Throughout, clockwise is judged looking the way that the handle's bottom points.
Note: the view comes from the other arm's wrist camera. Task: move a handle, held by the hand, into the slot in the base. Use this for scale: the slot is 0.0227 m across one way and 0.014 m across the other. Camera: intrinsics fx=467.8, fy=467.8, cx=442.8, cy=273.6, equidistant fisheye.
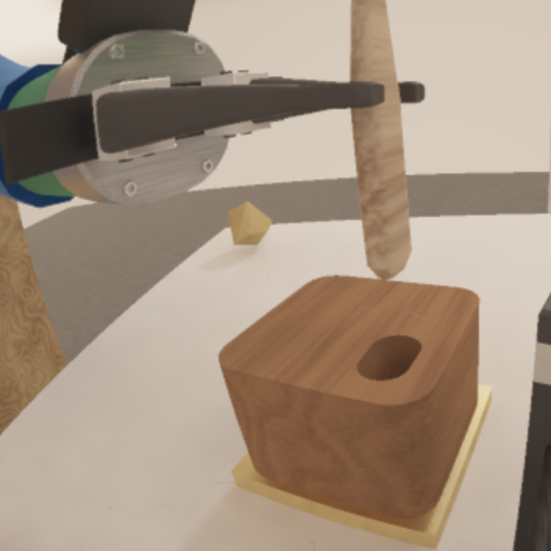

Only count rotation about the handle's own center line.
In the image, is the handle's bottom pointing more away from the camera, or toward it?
Away
